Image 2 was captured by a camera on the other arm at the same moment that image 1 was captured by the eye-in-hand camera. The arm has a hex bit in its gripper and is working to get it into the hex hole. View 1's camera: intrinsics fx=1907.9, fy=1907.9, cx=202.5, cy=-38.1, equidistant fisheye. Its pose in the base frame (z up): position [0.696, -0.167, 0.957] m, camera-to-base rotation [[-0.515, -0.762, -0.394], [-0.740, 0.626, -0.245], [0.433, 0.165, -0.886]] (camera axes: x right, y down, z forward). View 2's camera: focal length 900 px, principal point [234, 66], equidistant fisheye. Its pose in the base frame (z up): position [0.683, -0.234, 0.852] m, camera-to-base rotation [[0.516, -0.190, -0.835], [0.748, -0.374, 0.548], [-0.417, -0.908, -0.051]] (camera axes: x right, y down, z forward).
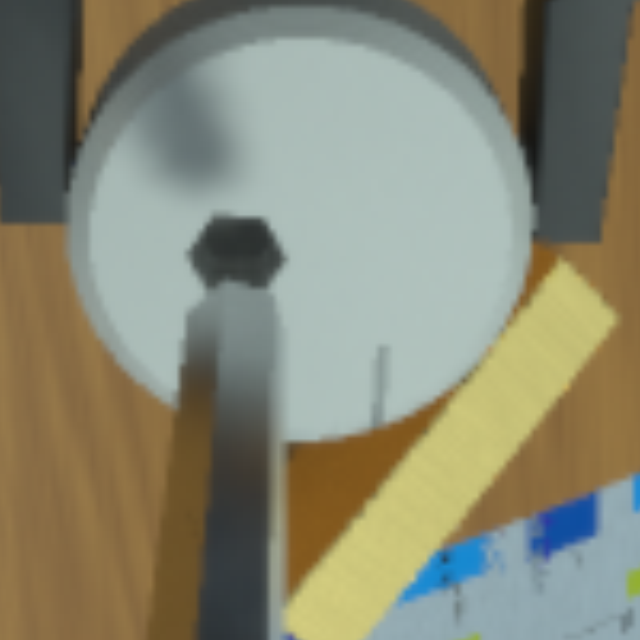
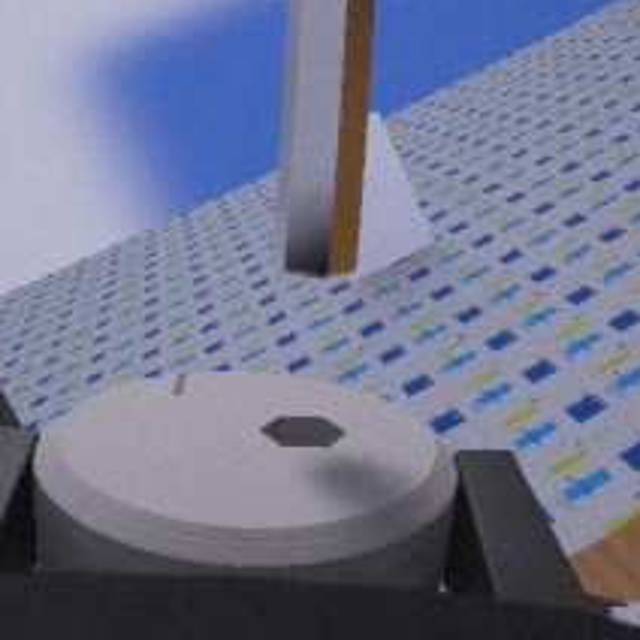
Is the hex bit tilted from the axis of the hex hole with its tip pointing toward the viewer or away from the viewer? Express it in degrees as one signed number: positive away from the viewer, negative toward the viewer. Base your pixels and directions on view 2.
0
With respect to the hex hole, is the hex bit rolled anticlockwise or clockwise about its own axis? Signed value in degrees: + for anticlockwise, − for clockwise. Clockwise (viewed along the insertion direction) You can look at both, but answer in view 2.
-15
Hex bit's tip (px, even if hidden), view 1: [236, 323]
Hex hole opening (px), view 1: [236, 257]
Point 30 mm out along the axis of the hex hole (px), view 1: [233, 402]
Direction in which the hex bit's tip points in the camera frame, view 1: [0.04, -0.22, 0.97]
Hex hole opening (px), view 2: [303, 431]
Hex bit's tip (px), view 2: [313, 269]
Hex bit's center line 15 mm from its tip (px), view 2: [324, 117]
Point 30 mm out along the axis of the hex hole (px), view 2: [320, 146]
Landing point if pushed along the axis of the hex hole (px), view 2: [302, 436]
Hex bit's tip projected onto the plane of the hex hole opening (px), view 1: [238, 243]
